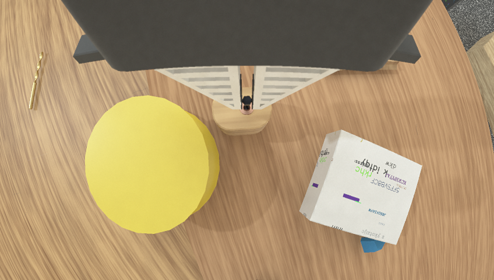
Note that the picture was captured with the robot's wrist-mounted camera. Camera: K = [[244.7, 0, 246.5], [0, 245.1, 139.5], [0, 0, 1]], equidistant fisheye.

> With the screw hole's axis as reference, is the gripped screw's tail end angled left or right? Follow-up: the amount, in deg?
0 degrees
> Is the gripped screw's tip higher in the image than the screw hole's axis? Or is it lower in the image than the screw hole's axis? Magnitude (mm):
0.6 mm lower
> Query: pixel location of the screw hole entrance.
(246, 107)
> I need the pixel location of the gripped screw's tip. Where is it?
(246, 107)
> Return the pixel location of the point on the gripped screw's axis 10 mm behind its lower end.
(246, 103)
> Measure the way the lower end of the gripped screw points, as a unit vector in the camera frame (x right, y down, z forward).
[-0.02, 0.08, 1.00]
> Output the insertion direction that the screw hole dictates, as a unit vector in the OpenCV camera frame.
[-0.02, 0.08, 1.00]
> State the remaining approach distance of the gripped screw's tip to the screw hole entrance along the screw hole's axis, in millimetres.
Unclear from nearly end-on: roughly 0 to 11 mm. A side view would help.
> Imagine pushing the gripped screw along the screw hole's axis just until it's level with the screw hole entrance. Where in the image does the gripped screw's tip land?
(246, 108)
